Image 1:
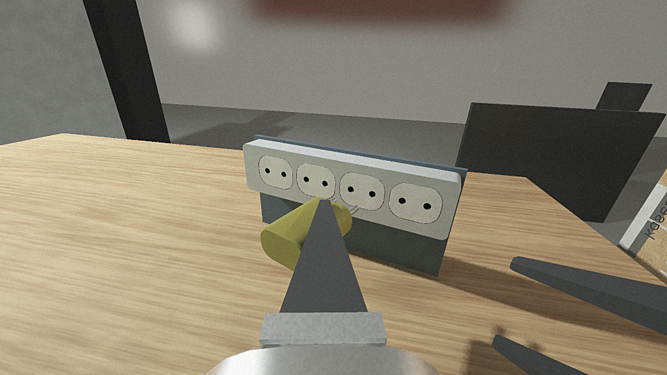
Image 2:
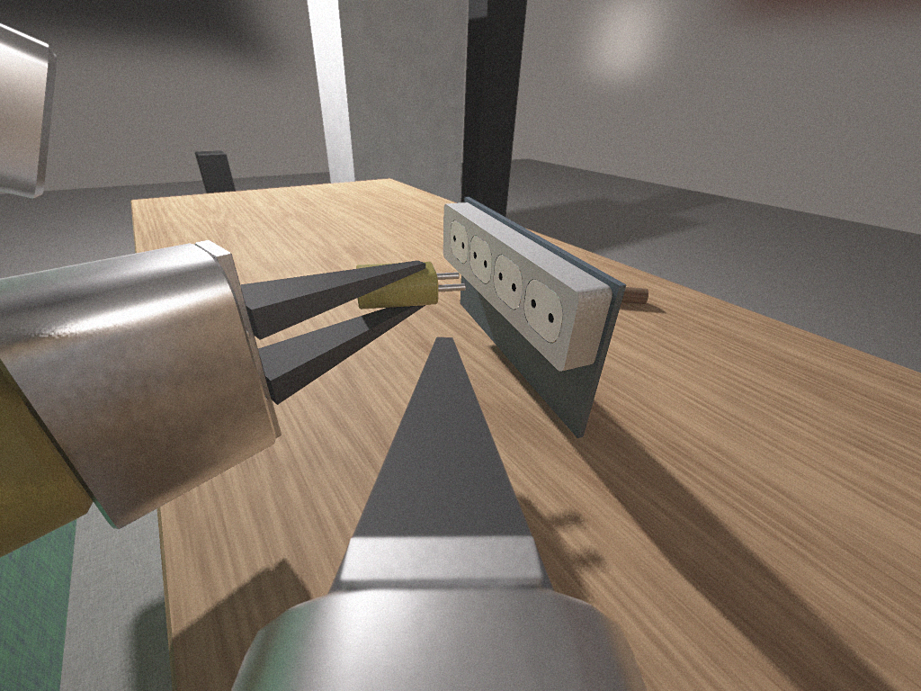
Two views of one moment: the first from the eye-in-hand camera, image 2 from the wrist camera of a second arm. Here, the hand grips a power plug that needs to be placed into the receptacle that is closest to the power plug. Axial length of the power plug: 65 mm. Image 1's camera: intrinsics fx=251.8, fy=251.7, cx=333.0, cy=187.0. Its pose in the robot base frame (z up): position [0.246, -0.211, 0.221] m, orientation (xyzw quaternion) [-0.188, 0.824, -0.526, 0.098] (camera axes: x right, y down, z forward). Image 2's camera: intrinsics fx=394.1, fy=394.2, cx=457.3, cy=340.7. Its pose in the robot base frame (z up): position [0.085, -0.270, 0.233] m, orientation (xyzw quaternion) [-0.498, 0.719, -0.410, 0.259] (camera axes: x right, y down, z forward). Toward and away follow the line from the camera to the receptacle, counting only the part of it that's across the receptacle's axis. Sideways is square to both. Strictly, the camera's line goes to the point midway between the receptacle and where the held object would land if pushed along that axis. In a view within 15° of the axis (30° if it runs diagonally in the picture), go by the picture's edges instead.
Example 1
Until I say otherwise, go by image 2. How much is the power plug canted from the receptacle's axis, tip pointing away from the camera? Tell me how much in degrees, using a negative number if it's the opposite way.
-8.9
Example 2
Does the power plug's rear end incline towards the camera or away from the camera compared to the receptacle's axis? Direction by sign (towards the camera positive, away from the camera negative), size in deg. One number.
-8.9
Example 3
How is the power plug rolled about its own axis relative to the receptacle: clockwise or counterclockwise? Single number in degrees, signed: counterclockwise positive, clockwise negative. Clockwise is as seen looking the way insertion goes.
0.8
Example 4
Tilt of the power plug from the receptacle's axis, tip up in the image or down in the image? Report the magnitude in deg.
4.1 degrees down
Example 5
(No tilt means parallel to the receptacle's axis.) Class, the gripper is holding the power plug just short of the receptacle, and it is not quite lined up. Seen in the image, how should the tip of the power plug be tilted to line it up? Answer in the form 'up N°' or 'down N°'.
up 4.1°
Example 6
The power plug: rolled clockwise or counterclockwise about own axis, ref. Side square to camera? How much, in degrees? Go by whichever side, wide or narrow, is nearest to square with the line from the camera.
23.2 degrees clockwise
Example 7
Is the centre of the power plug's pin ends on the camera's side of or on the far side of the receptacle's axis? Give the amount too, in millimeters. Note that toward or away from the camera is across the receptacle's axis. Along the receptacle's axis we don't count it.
0.0 mm
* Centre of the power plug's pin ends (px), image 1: [345, 203]
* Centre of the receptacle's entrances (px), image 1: [361, 191]
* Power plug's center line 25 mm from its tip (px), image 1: [325, 218]
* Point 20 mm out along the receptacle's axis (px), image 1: [353, 201]
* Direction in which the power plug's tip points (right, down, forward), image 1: [0.56, -0.34, 0.76]
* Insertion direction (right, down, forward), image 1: [0.41, -0.38, 0.83]
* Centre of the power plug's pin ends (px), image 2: [461, 281]
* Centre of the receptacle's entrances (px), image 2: [507, 281]
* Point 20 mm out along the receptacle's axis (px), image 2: [479, 285]
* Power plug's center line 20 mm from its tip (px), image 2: [431, 282]
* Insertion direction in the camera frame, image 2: [0.93, -0.17, 0.33]
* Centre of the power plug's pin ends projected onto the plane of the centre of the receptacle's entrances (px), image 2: [506, 275]
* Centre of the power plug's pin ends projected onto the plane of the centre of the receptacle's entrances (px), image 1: [359, 187]
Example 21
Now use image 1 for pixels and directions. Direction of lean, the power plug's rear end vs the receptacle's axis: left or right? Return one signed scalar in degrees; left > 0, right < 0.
8.3
